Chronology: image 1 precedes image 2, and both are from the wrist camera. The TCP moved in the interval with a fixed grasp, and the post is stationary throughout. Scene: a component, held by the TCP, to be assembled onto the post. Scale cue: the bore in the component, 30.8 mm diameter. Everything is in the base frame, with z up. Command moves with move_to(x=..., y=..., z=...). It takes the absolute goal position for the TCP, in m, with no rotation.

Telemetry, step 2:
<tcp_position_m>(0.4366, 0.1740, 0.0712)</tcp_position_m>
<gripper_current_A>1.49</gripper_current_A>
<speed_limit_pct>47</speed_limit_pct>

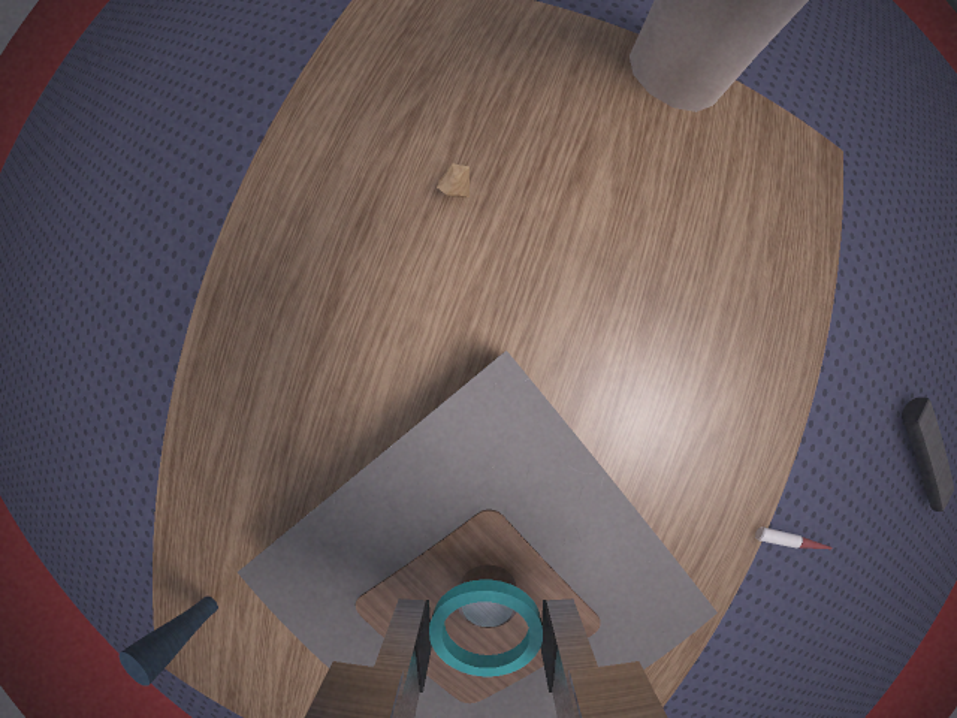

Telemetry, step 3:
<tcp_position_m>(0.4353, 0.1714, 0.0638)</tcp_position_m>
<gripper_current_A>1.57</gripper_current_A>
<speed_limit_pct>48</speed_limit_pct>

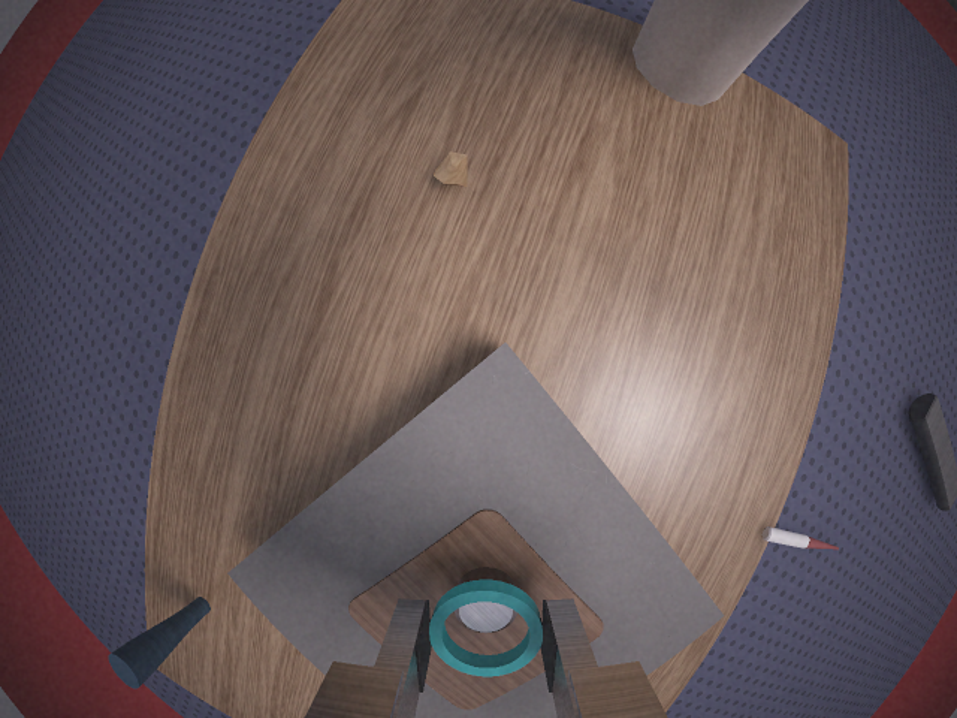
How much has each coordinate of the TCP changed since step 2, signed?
(-0.0013, -0.0026, -0.0074)

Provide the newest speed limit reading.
48%
